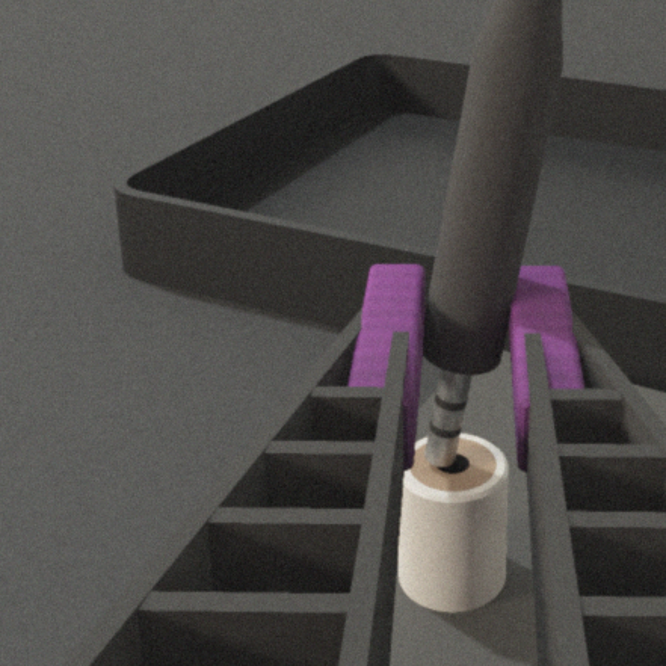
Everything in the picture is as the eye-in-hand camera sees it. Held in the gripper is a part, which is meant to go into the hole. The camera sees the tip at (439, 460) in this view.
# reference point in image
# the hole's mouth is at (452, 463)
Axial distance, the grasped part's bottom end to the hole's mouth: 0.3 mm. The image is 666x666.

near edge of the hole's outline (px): (452, 474)
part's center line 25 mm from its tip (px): (478, 260)
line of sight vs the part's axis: 54 degrees
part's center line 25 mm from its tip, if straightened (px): (438, 256)
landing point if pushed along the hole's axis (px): (439, 463)
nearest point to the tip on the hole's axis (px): (452, 461)
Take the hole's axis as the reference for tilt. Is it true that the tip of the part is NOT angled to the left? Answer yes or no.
no
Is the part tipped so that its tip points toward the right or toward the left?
Its tip points toward the left.
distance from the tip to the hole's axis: 1.5 mm
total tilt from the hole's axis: 9 degrees
